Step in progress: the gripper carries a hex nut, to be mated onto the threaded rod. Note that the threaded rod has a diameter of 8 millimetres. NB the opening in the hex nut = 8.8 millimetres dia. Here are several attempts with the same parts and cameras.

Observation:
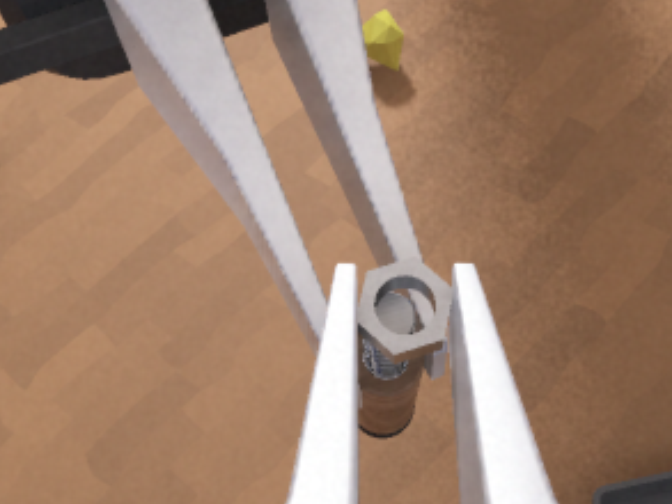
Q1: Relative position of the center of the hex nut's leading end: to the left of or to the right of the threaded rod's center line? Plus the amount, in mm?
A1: Right, 2.2 mm
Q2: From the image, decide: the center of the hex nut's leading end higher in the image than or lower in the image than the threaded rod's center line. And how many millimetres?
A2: Lower, 0.1 mm
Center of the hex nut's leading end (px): [404, 316]
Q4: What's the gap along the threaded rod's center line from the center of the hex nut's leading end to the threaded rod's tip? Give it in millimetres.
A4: Hard to tell when looking along the axis: about 0 to 13 mm. A side view would settle it.

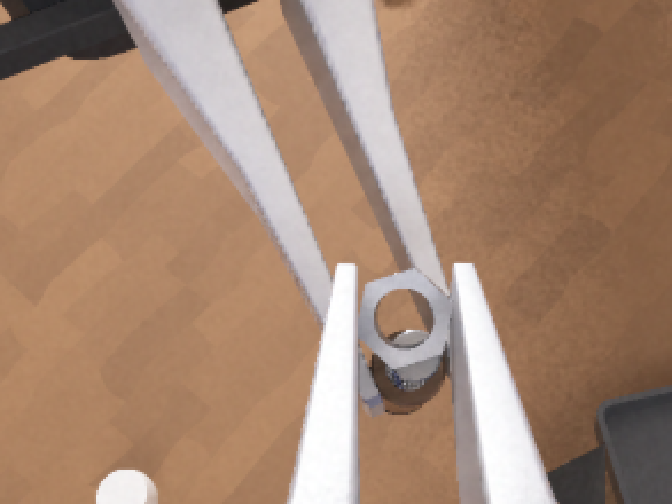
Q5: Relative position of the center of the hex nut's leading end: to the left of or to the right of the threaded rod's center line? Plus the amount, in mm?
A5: Left, 1.3 mm
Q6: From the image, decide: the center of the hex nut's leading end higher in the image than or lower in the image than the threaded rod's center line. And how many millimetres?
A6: Higher, 5.8 mm
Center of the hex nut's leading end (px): [406, 315]
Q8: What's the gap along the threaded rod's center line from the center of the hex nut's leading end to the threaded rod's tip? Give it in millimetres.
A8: Hard to tell when looking along the axis: about 0 to 14 mm. A side view would settle it.

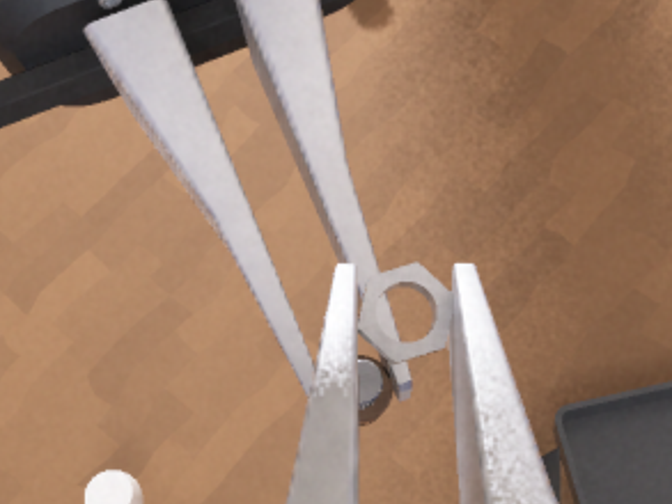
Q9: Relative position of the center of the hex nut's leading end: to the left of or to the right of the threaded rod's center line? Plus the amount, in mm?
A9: Right, 6.1 mm
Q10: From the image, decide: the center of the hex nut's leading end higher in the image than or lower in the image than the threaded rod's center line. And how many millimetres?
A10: Higher, 8.1 mm
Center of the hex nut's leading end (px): [403, 316]
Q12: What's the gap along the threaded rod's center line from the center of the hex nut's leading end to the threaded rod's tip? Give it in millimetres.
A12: Hard to tell when looking along the axis: about 24 to 44 mm. A side view would settle it.

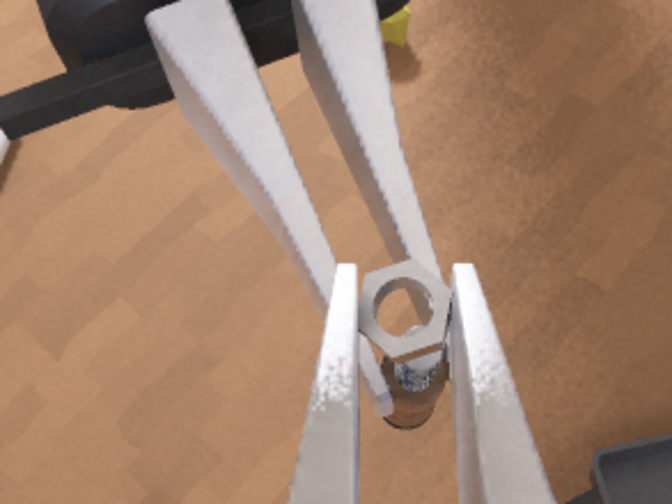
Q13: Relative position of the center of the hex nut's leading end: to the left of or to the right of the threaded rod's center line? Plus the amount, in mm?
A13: Left, 3.5 mm
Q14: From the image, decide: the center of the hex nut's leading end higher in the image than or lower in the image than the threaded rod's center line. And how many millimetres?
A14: Lower, 0.1 mm
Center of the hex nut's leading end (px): [406, 316]
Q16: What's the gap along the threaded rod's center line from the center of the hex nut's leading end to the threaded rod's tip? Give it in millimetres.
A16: Hard to tell when looking along the axis: about 23 to 43 mm. A side view would settle it.

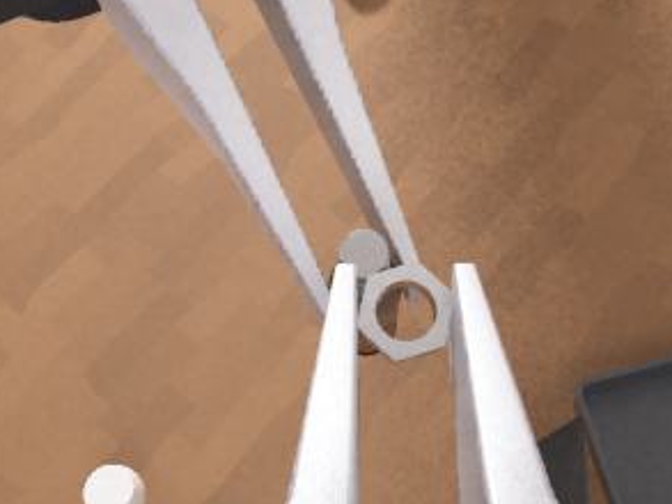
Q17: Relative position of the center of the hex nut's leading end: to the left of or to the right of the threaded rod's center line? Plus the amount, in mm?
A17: Right, 5.8 mm
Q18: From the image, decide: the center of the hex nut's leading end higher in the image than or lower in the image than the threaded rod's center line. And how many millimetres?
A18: Lower, 11.0 mm
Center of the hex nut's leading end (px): [403, 316]
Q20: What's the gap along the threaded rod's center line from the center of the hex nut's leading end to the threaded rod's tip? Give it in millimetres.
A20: Hard to tell when looking along the axis: about 0 to 19 mm. A side view would settle it.

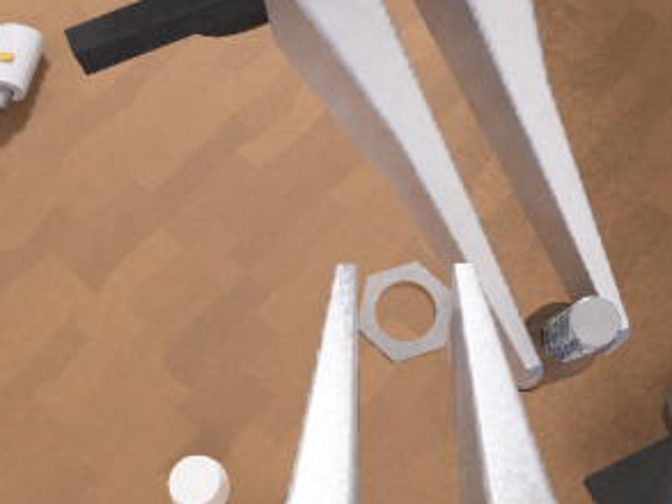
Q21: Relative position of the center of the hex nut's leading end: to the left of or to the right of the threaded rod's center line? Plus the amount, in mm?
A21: Left, 28.7 mm
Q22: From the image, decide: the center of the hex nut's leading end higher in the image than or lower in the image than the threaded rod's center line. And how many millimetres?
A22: Higher, 0.6 mm
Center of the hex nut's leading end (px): [404, 316]
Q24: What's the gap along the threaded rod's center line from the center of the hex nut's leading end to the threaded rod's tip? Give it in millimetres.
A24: Hard to tell when looking along the axis: about 0 to 15 mm. A side view would settle it.

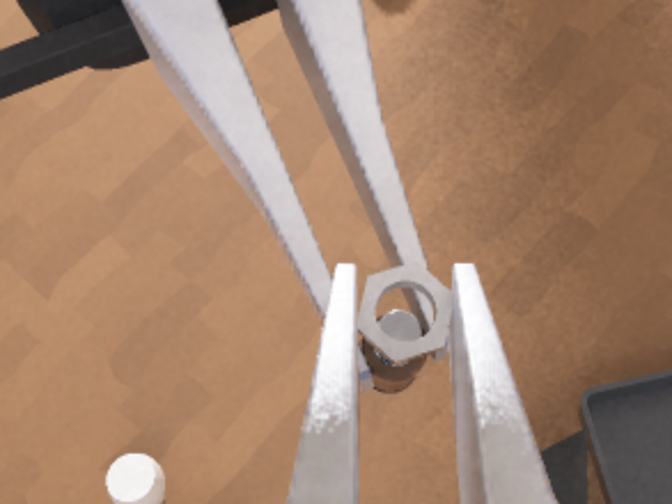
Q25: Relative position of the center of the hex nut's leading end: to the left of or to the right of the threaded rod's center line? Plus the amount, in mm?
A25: 0.0 mm
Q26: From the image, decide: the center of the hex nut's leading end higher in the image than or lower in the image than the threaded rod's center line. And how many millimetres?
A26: 0.0 mm
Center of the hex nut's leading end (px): [404, 316]
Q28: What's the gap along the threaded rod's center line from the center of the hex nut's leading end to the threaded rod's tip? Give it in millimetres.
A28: Hard to tell when looking along the axis: about 18 to 39 mm. A side view would settle it.

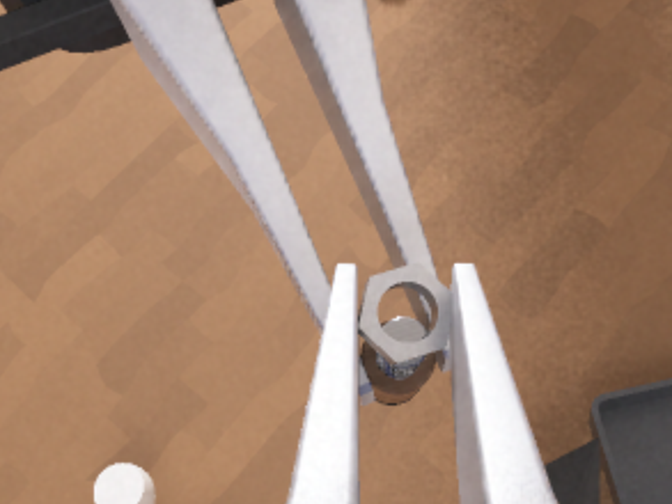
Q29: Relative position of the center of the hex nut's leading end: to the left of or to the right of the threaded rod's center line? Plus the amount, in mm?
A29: Left, 0.3 mm
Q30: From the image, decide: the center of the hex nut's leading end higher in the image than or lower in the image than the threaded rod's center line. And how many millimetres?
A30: Higher, 3.5 mm
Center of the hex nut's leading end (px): [402, 316]
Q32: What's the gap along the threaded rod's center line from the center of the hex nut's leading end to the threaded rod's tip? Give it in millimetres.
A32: Hard to tell when looking along the axis: about 0 to 16 mm. A side view would settle it.
